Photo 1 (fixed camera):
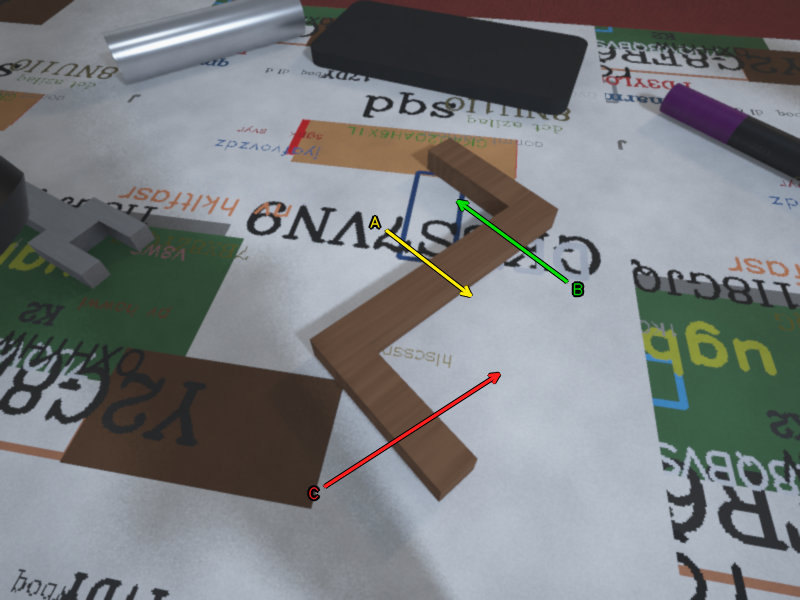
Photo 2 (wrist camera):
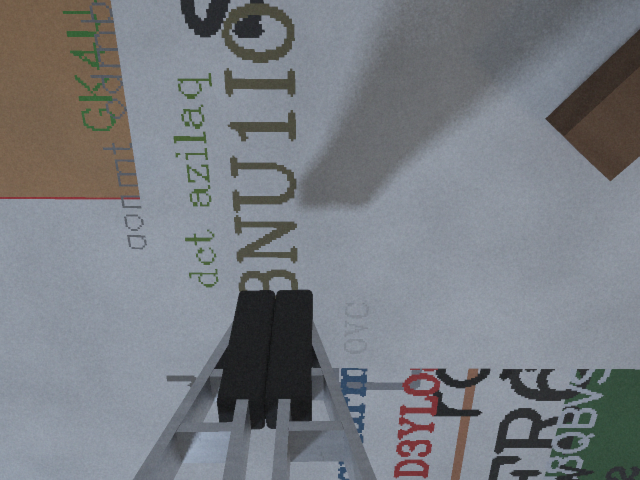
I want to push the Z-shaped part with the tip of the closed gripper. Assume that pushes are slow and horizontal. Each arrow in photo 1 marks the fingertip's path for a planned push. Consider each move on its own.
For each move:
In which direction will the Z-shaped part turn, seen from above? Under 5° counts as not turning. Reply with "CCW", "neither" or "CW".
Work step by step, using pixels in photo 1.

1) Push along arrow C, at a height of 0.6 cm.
Center of mass: (445, 276)
Path: (325, 486) to (498, 374)
Looking along the push, its line passes 4.6 cm right of the center of mass.
Pushing on the right turns it counterclockwise.
Answer: CCW

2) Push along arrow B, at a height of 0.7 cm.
Center of mass: (445, 276)
Path: (566, 281) to (458, 201)
Looking along the push, its line passes 3.4 cm right of the center of mass.
Pushing on the right turns it counterclockwise.
Answer: CCW
